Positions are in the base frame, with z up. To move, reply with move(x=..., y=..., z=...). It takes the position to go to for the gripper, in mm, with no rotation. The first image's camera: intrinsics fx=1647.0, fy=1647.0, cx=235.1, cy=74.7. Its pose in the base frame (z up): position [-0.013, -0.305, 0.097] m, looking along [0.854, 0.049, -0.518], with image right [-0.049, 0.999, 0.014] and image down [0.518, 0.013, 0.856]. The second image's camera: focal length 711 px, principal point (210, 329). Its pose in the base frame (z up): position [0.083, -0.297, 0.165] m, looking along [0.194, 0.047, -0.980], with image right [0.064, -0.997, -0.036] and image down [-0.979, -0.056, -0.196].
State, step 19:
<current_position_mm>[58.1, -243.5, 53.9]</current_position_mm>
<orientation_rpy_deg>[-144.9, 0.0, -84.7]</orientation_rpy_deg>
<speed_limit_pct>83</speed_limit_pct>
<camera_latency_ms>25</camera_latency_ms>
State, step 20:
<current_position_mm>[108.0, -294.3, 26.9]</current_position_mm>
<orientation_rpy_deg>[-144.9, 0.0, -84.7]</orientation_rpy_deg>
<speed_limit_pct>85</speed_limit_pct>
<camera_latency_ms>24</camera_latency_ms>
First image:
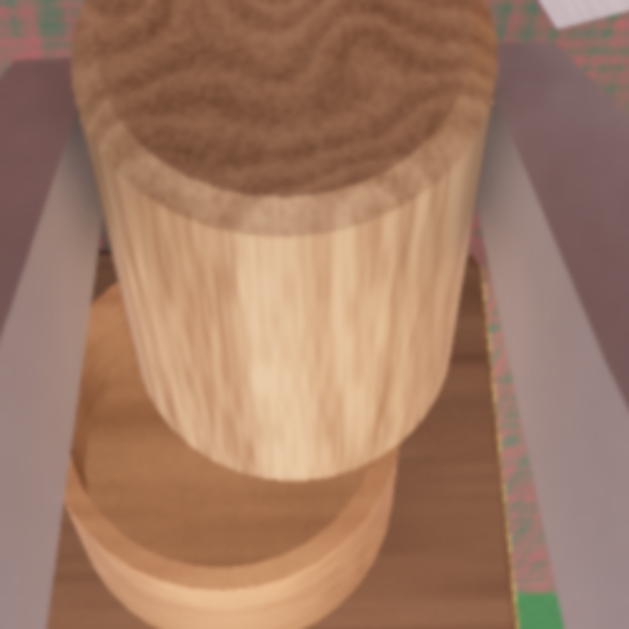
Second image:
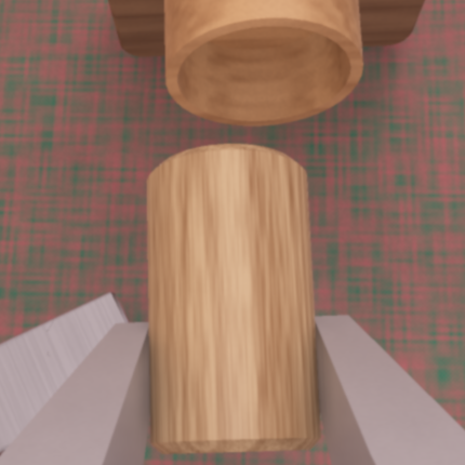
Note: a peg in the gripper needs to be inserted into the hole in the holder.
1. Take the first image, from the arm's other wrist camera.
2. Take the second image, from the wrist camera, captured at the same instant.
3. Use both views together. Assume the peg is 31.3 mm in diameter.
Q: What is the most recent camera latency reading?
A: 24 ms
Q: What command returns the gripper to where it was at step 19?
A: move(x=58.1, y=-243.5, z=53.9)
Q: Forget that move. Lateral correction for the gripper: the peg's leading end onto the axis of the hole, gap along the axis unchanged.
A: move(x=108.7, y=-302.3, z=27.4)
